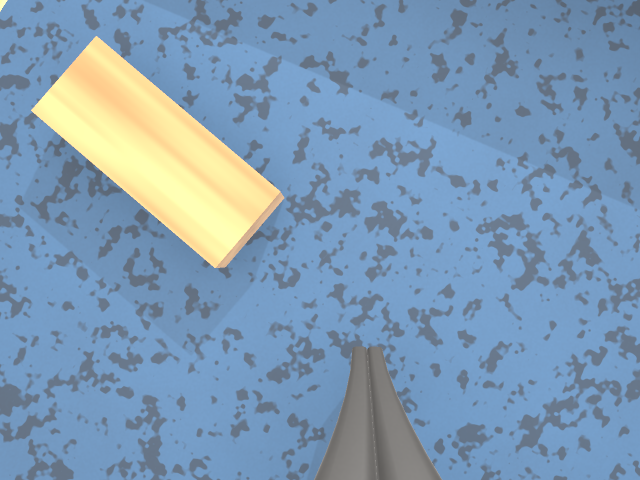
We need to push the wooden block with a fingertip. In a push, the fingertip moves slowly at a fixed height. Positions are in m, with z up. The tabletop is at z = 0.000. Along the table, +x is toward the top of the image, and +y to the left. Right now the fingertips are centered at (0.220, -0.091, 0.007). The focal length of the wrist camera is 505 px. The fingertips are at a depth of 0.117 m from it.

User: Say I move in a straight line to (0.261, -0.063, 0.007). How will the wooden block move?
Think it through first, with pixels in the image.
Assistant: The push goes from (365, 361) to (244, 184).
In the image, it goes mostly up.
The center of mass is at (163, 156).
The push's line passes right of the center of mass.
Pushing up, right of the center of mass, turns it counterclockwise.
Answer: It slides, and turns counterclockwise by about 10° (seen from above).
